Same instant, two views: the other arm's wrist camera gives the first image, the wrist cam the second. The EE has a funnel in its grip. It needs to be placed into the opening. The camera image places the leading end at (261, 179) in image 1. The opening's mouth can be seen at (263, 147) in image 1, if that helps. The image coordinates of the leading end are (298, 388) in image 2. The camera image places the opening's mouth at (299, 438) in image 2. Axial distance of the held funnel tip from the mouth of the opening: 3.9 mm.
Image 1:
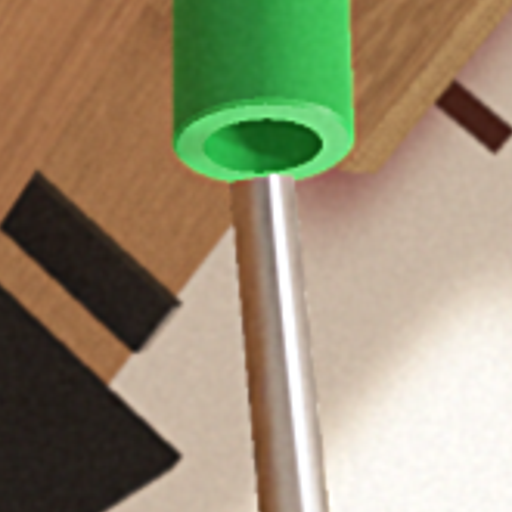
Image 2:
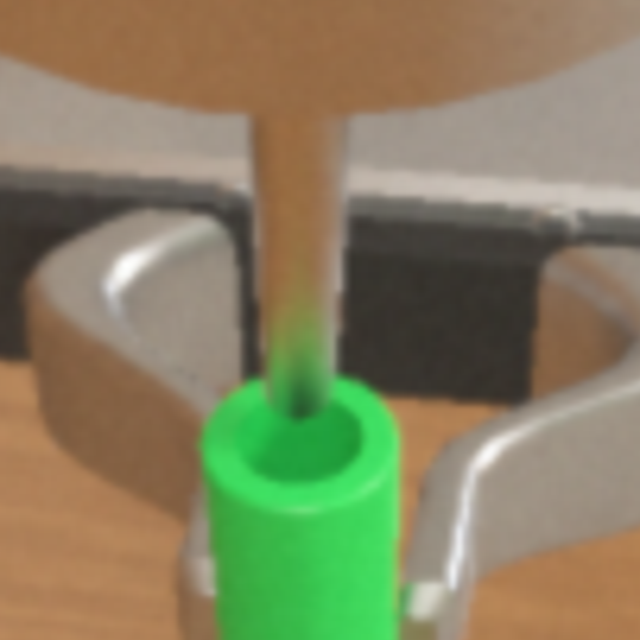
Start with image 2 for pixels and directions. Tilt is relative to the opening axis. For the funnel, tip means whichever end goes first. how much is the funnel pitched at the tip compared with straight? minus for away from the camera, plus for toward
-20°

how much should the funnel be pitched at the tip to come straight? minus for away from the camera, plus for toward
+20°

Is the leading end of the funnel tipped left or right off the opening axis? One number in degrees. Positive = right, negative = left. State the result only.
-1

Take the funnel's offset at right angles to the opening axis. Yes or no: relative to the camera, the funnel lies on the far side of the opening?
Yes
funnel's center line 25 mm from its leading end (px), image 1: (289, 458)
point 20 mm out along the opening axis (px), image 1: (267, 362)
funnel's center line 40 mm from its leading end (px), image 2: (300, 107)
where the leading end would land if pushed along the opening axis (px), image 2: (299, 423)
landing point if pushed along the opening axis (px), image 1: (260, 138)
